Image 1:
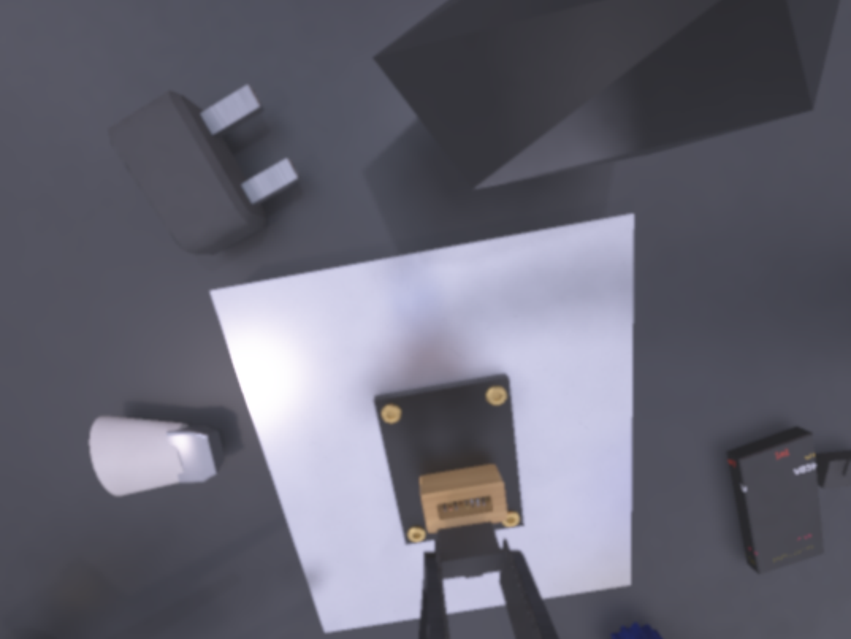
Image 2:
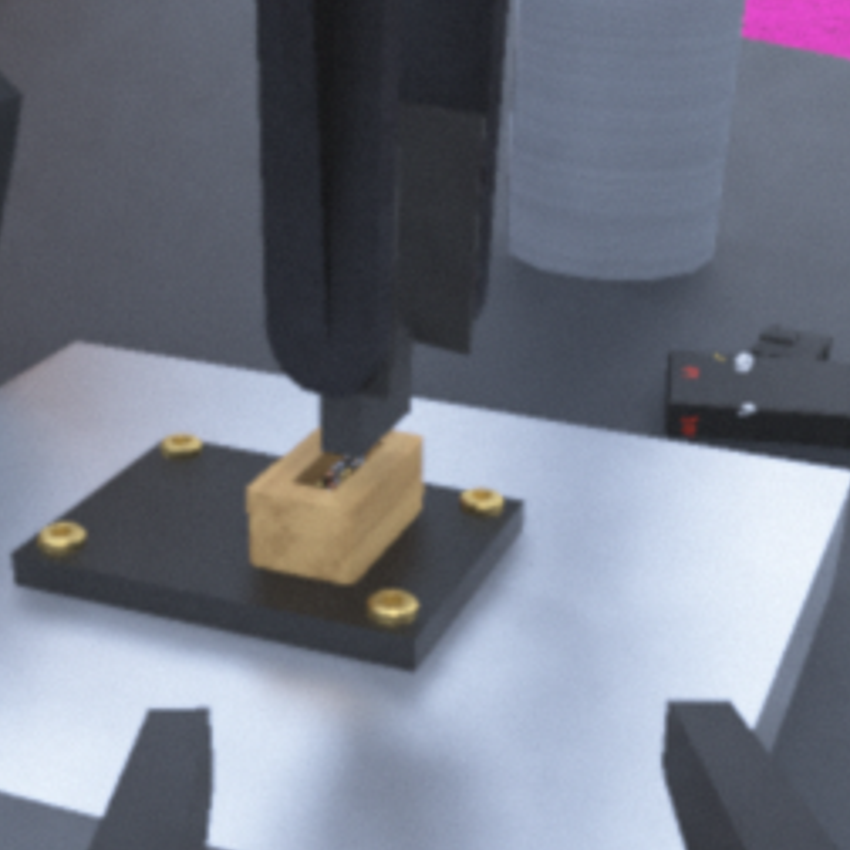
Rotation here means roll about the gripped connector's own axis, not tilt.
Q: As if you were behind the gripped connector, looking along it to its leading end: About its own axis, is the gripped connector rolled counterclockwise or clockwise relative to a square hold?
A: counterclockwise
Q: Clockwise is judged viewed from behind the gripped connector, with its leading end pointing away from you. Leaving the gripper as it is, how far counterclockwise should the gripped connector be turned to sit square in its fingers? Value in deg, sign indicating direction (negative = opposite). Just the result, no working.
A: -9
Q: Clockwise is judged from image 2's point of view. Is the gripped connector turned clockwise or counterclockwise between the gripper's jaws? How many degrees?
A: 9° counterclockwise
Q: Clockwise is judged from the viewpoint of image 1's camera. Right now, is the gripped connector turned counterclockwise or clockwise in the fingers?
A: counterclockwise
